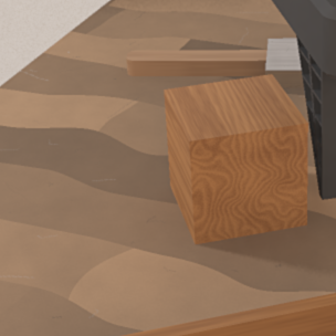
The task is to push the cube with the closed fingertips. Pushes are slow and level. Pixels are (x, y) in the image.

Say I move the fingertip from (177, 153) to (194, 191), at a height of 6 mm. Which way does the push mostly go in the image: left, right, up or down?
down

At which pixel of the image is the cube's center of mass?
(234, 156)

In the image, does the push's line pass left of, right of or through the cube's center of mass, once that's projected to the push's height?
Left of it

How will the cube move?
It slides, and turns counterclockwise by about 25° (seen from above).
